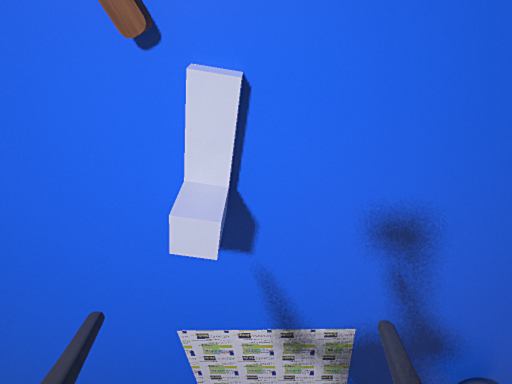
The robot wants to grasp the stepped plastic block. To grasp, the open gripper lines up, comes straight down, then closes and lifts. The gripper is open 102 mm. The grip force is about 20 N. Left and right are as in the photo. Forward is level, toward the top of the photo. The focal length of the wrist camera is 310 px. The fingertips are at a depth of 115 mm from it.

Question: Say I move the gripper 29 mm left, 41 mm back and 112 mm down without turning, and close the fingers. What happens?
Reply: It's held firmly, and lifts cleanly.

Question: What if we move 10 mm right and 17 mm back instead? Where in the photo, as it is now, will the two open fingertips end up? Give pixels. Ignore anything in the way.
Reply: [141, 341] and [395, 350]

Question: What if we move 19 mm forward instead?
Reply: [88, 280] and [391, 289]
